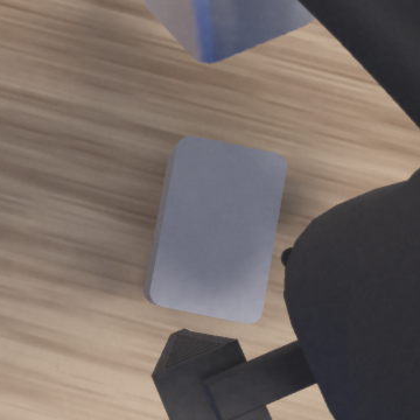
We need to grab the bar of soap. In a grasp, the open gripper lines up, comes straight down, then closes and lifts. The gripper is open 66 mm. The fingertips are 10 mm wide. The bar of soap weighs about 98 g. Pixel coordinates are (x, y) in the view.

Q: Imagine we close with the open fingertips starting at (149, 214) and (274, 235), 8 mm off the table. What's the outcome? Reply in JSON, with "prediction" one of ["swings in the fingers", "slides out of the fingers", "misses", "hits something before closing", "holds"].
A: {"prediction": "holds"}
